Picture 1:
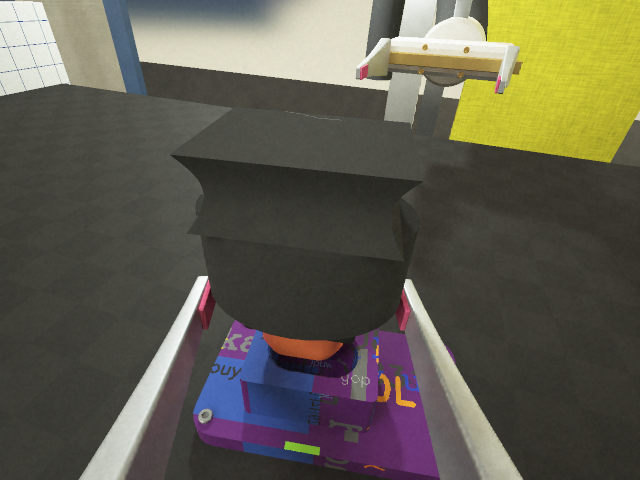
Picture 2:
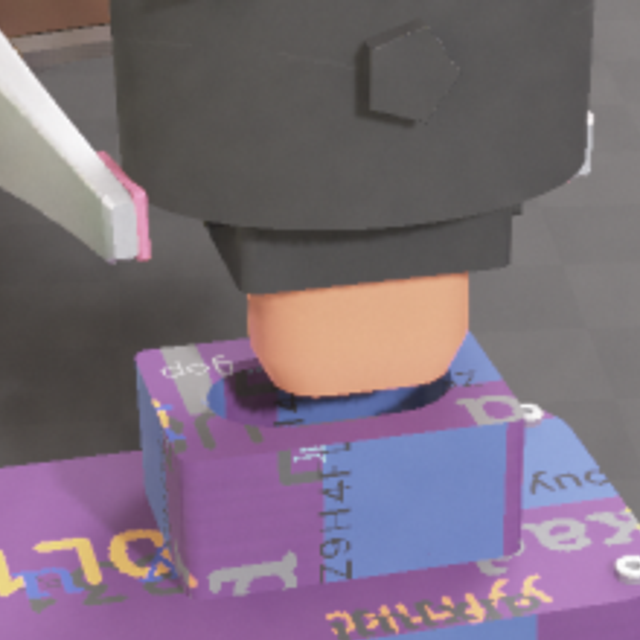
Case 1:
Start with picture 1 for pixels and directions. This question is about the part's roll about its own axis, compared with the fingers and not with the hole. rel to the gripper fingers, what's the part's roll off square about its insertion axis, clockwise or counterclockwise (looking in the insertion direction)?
clockwise
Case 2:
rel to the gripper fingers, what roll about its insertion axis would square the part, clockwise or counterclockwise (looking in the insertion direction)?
counterclockwise
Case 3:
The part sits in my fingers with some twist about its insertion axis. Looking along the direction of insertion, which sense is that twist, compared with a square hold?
Clockwise
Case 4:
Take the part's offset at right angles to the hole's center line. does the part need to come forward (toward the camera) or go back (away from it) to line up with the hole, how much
forward, 1.2 mm
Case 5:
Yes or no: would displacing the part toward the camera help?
Yes
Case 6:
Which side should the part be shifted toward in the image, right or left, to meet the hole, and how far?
Right, 4.1 mm
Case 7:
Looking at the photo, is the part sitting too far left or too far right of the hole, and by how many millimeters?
Too far left, 4.1 mm
